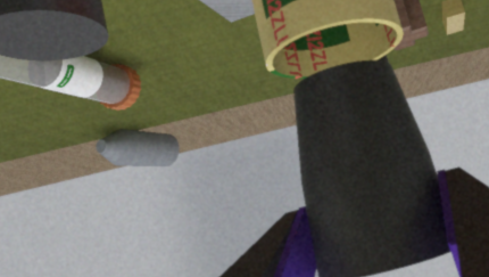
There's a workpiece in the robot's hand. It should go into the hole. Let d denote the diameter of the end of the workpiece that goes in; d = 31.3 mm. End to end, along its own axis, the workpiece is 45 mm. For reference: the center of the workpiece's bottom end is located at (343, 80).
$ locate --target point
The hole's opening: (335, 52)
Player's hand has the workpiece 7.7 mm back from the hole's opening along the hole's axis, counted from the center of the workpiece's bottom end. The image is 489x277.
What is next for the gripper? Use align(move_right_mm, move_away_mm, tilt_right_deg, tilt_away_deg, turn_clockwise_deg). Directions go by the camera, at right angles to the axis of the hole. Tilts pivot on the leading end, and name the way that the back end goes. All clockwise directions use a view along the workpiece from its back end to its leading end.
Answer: align(-0.1, 0.1, 0, 0, 0)
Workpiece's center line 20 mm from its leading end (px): (362, 158)
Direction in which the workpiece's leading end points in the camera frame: [-0.24, -0.95, 0.21]
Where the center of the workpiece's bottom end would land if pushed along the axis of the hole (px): (335, 51)
